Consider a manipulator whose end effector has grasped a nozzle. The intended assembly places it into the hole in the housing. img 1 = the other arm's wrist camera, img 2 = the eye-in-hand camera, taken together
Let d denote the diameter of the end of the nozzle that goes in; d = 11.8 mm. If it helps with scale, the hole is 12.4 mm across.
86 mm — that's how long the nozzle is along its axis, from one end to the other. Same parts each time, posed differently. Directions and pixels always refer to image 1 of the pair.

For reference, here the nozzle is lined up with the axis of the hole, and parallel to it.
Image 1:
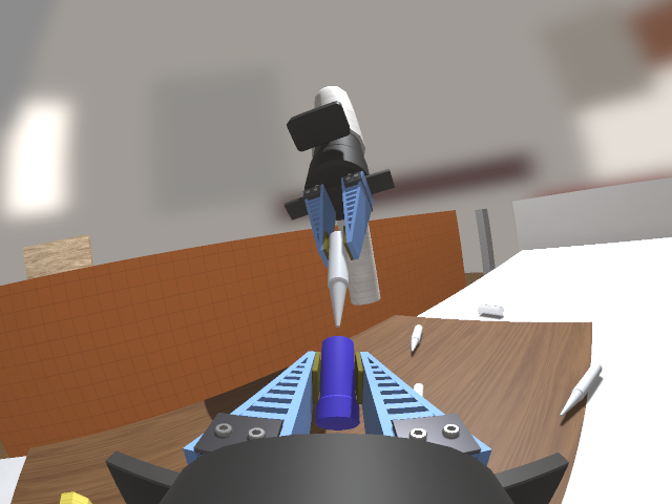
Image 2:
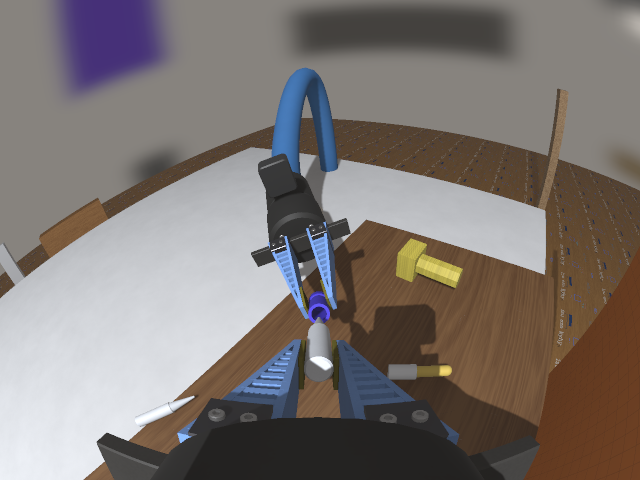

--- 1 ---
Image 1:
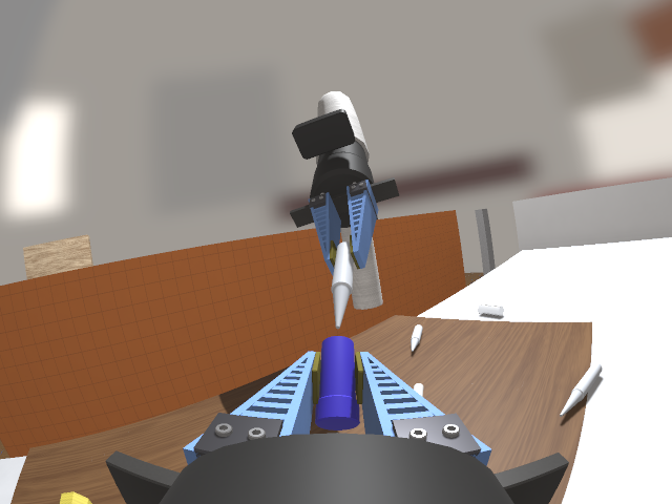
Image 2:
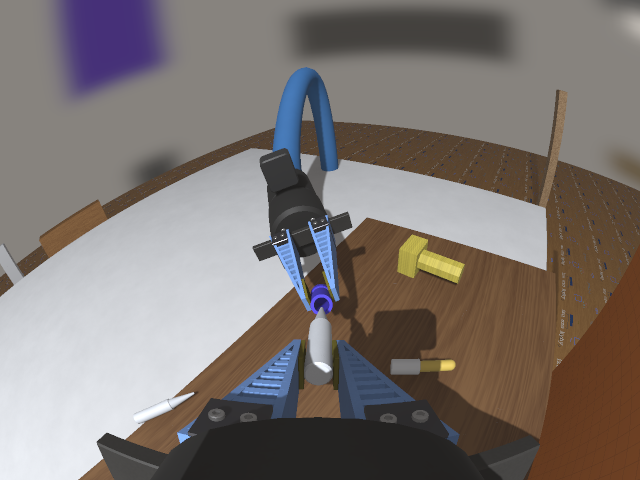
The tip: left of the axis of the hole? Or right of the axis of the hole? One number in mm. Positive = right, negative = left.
0.0
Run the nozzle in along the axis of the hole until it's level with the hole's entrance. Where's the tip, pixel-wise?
(337, 344)

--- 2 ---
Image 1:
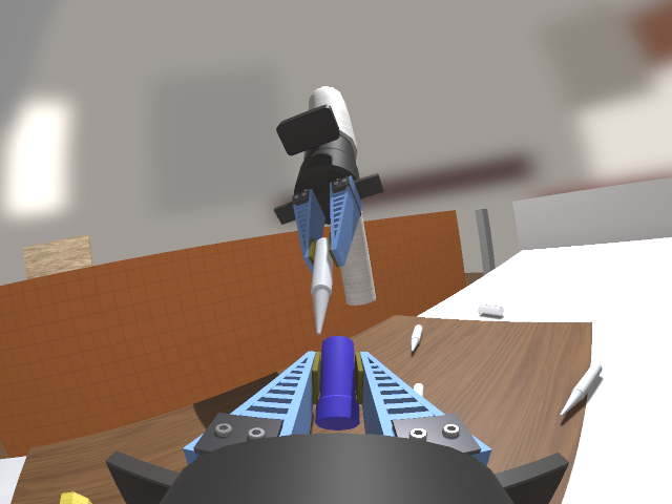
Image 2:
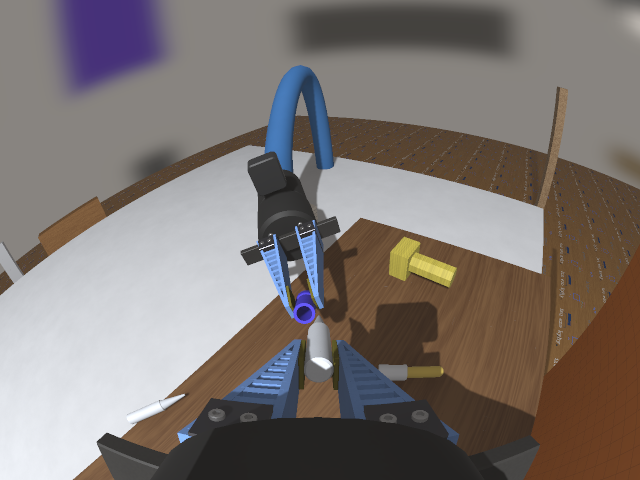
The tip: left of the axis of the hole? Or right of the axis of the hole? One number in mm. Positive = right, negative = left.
-10.8
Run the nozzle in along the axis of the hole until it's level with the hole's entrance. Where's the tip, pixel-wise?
(317, 348)

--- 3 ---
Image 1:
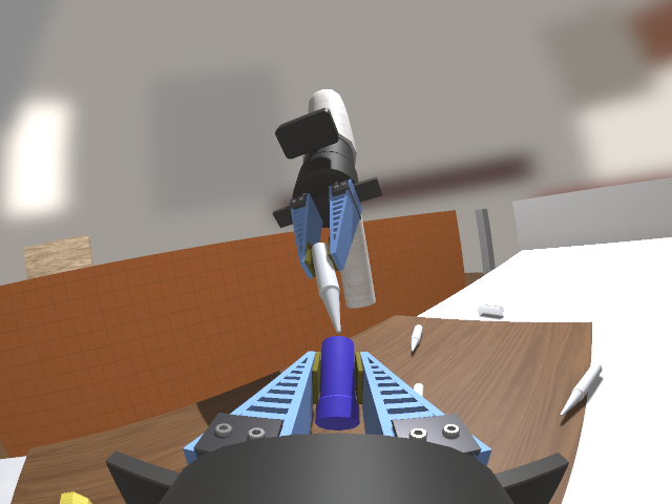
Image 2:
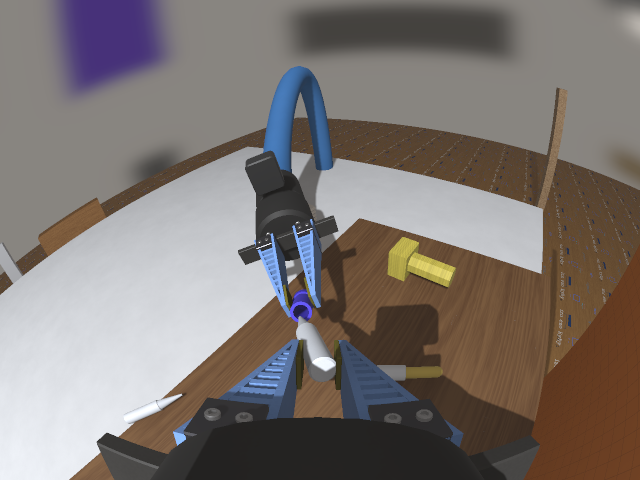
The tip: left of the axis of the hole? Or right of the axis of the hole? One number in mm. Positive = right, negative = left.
0.5
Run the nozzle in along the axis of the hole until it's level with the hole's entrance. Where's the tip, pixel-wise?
(338, 346)

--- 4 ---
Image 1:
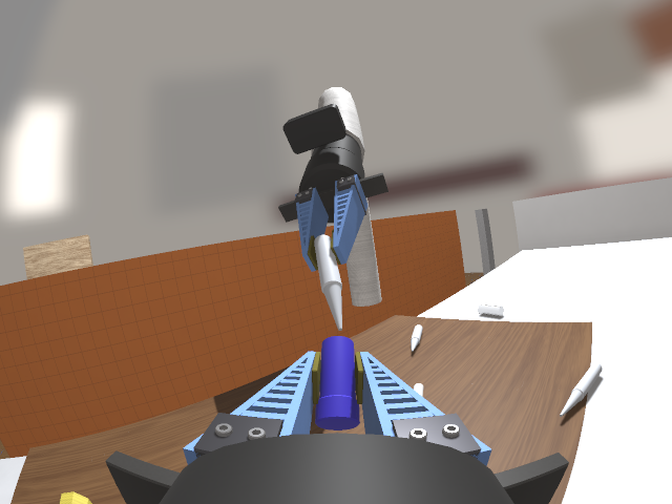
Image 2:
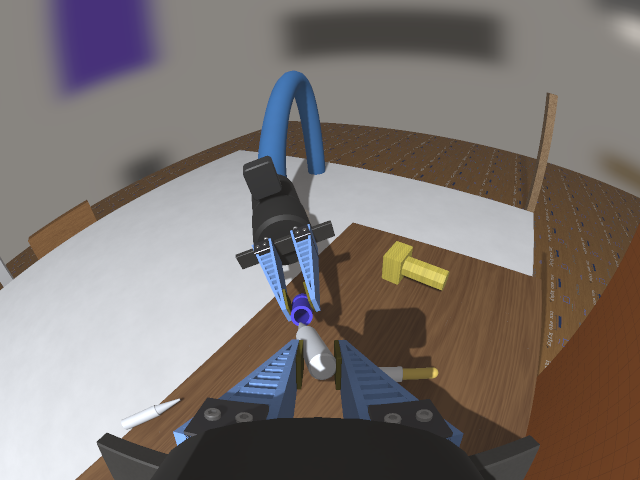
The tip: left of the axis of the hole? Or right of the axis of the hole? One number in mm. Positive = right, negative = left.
1.4
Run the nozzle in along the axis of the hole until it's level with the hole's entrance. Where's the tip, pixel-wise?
(340, 347)

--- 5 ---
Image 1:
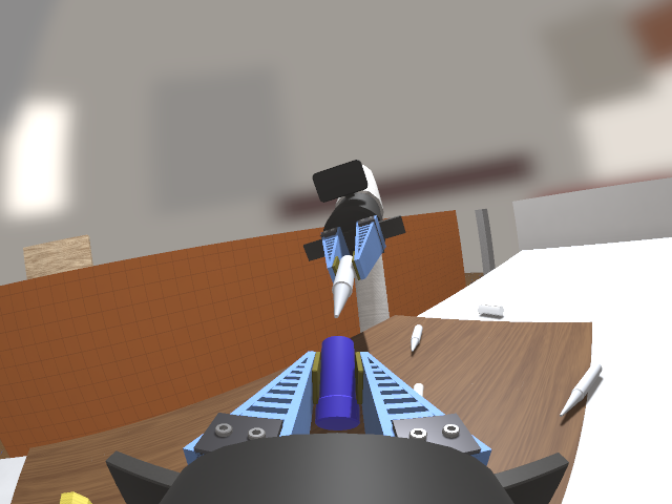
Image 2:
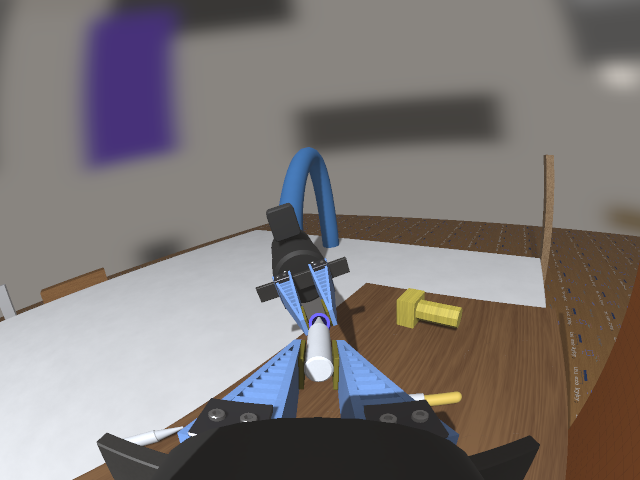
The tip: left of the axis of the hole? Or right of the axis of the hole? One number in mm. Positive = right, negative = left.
-0.9
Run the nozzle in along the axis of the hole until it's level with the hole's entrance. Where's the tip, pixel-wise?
(336, 342)
